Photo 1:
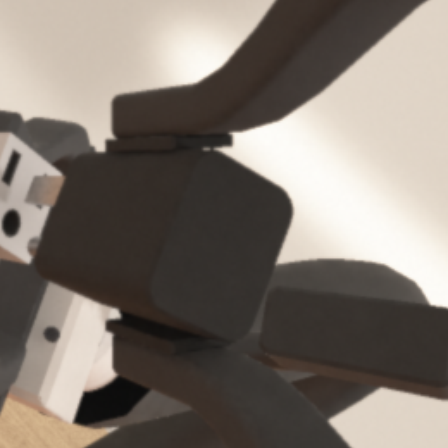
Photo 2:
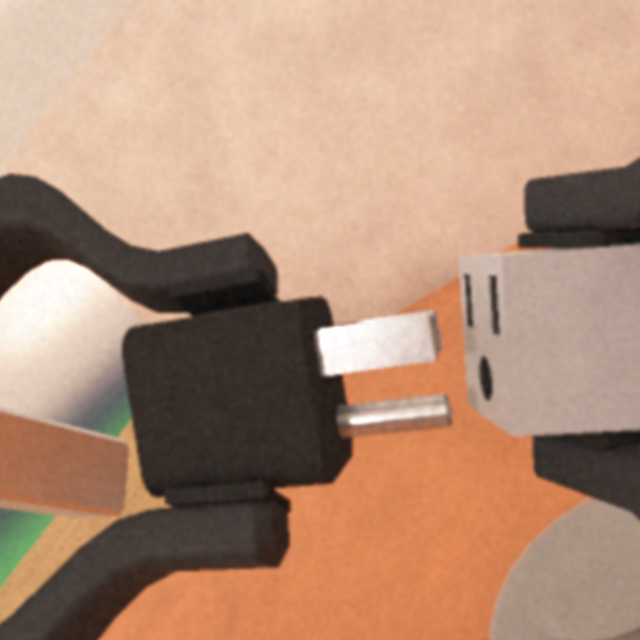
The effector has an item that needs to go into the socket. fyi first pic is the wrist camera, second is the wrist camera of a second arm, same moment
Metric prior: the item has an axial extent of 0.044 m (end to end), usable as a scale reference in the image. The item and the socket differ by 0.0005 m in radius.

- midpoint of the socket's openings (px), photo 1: (20, 199)
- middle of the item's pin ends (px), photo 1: (44, 222)
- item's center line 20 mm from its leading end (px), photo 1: (109, 231)
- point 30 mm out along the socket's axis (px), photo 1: (147, 211)
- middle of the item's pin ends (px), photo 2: (443, 369)
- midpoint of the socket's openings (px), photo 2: (483, 338)
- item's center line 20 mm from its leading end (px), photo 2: (305, 386)
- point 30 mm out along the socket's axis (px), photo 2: (274, 352)
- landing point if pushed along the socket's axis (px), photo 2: (490, 366)
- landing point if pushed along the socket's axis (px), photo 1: (21, 219)
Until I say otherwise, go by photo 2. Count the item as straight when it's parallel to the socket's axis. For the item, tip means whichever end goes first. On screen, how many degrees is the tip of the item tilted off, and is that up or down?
4°, up
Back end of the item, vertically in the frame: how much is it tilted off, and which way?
4°, down
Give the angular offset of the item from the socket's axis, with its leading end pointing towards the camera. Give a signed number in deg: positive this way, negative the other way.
16
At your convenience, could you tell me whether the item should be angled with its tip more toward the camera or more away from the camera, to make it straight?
Away
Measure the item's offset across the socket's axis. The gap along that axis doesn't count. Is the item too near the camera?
Yes
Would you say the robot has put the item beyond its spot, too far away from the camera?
No
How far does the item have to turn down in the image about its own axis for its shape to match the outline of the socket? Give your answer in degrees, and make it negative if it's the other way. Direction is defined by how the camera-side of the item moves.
3
